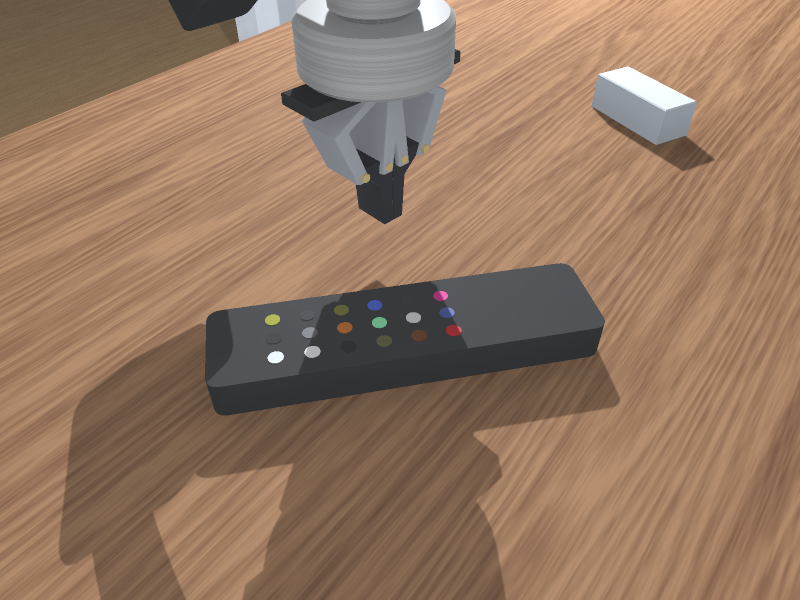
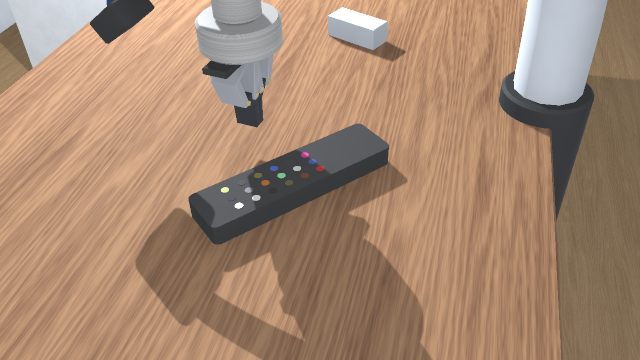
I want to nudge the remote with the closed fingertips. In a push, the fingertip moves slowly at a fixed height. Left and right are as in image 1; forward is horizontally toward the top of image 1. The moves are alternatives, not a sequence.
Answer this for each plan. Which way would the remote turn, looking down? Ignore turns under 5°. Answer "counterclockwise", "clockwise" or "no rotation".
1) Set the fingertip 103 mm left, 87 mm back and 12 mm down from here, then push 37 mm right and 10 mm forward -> no rotation
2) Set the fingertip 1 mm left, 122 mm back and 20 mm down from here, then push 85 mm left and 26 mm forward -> clockwise
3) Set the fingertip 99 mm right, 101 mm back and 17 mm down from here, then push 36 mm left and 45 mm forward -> counterclockwise
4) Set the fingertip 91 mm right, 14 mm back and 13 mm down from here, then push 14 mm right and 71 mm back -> clockwise
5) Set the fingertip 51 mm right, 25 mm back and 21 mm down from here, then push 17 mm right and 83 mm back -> clockwise
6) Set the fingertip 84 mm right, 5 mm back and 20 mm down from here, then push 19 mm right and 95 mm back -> clockwise
